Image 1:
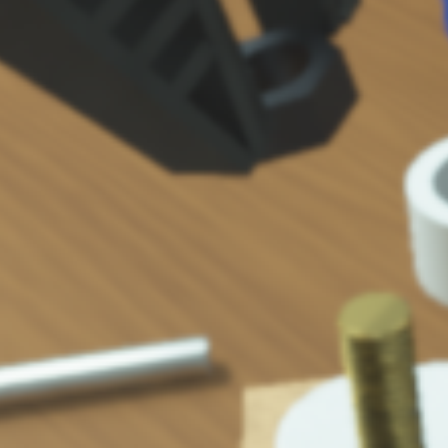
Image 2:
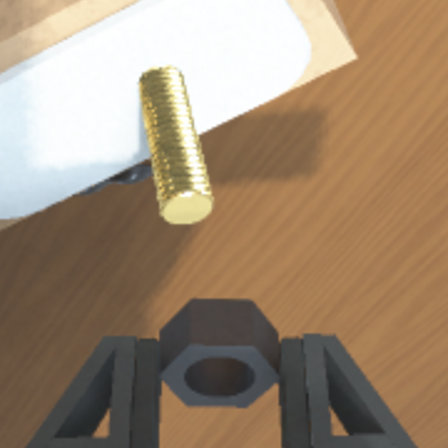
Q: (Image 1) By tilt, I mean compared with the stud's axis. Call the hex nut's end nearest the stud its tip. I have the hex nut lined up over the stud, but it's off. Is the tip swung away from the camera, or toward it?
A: Away from the camera.

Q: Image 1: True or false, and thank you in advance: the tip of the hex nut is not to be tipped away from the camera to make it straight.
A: True

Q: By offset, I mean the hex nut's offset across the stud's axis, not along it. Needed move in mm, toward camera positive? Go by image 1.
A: 3 mm

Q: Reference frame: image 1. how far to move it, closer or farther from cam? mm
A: closer, 3 mm

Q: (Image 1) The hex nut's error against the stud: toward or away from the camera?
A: Away

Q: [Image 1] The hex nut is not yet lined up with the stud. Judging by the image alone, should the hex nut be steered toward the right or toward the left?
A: Toward the right

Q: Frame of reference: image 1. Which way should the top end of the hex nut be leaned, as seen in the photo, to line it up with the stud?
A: Right

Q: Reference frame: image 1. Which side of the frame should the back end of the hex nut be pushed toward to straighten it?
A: Right

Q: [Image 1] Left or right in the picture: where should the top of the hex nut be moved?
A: Right
